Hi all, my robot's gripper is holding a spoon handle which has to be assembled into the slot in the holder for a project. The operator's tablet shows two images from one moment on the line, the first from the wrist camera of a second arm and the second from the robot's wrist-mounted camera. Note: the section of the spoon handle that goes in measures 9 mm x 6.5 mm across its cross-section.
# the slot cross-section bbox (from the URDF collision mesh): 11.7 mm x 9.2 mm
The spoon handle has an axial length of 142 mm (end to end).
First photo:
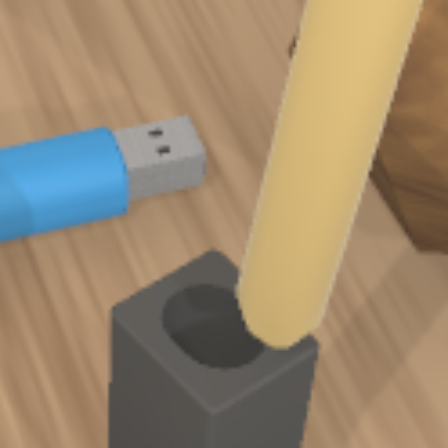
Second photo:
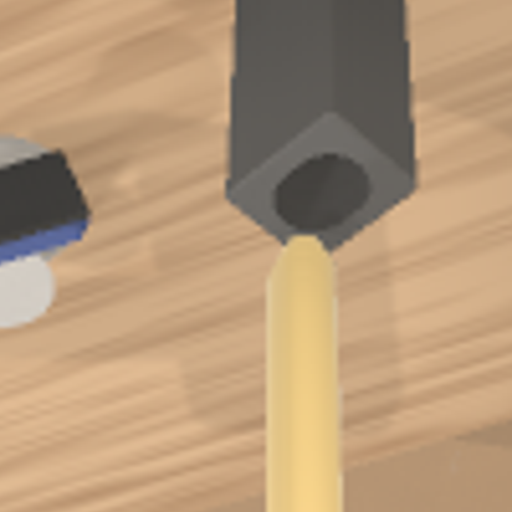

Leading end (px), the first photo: (272, 329)
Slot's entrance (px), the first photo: (214, 325)
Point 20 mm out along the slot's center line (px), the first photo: (228, 182)
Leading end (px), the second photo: (300, 250)
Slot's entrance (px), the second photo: (321, 193)
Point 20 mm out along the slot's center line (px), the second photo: (322, 314)
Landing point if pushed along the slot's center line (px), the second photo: (300, 233)
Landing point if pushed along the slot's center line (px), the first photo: (269, 348)
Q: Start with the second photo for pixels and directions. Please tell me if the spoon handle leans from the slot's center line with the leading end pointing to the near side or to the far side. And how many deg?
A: 5 deg to the near side
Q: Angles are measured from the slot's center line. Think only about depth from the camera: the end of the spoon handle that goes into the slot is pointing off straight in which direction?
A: Toward the camera
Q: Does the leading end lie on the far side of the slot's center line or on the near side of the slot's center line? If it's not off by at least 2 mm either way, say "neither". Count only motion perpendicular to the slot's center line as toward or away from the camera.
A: Far side
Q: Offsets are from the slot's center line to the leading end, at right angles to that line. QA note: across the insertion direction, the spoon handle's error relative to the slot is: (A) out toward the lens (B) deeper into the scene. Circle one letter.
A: B
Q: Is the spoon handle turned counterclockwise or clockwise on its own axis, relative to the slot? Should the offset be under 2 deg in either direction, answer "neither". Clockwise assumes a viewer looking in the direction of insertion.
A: Counterclockwise
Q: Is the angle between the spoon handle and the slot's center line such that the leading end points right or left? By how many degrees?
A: 1 deg left
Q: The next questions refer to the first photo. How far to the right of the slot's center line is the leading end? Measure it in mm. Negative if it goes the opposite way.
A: 5.8
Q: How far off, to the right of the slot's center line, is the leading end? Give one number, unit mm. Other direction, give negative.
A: 5.8
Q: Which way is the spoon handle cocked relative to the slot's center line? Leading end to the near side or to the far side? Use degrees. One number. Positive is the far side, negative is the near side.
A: -1
